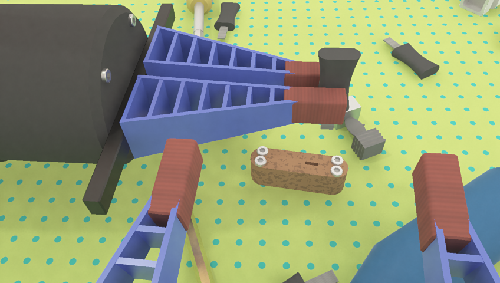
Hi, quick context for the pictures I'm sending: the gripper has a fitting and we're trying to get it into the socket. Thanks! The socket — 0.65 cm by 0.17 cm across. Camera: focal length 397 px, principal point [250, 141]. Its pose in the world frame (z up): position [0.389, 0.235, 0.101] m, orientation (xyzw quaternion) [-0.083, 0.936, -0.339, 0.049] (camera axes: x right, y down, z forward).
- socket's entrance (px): [311, 163]
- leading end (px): [326, 128]
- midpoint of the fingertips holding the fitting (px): [342, 92]
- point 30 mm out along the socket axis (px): [317, 121]
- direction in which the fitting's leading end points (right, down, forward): [0.04, 0.64, 0.77]
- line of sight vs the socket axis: 37°
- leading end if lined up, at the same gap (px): [315, 132]
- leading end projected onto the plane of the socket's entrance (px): [321, 159]
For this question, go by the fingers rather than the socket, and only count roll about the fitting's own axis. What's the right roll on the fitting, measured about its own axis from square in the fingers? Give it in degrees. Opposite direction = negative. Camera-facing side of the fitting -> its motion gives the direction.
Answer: 0
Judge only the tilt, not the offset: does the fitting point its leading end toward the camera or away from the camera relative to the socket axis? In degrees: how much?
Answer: 0°
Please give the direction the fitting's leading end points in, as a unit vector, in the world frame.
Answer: [0.00, 0.00, -1.00]
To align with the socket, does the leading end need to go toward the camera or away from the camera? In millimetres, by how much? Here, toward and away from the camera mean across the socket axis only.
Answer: toward, 3.4 mm
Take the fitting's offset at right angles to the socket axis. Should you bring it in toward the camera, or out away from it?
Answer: In toward the camera
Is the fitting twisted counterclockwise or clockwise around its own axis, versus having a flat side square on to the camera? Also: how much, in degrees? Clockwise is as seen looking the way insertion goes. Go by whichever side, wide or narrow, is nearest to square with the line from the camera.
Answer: counterclockwise, 10°
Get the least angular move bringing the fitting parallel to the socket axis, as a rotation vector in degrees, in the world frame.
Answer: [0, 0, 0]
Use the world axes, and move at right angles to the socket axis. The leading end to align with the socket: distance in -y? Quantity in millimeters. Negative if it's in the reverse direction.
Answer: -3.2
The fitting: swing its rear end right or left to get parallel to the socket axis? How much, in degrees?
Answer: 0°
